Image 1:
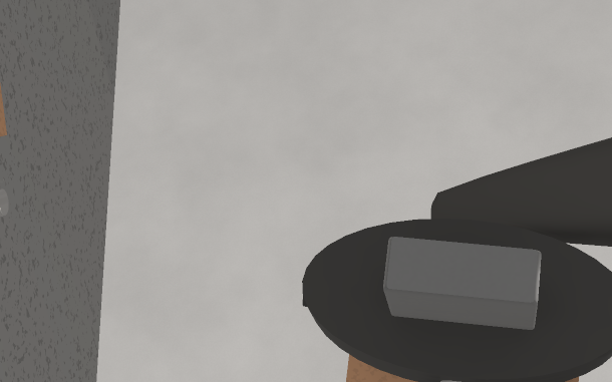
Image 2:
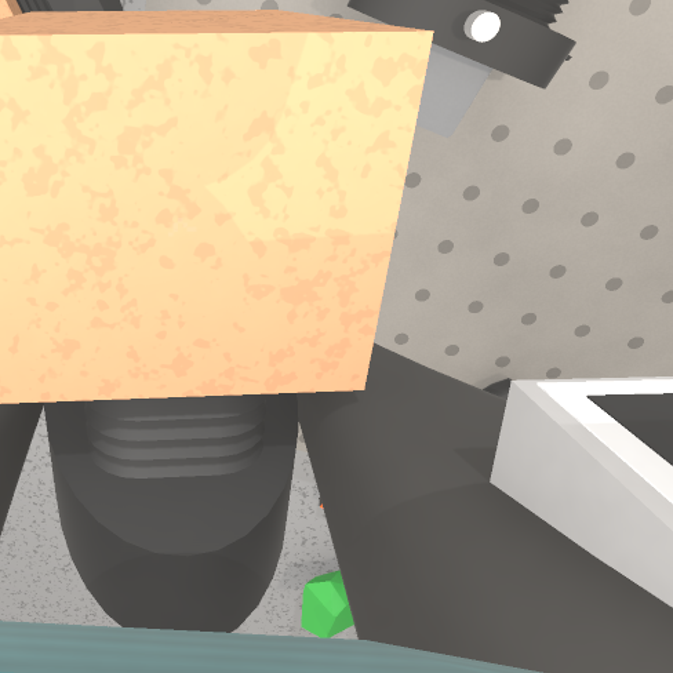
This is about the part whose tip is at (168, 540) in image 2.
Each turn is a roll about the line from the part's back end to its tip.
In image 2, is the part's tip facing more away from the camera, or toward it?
away
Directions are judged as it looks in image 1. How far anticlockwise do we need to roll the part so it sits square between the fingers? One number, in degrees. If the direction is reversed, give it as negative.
+4
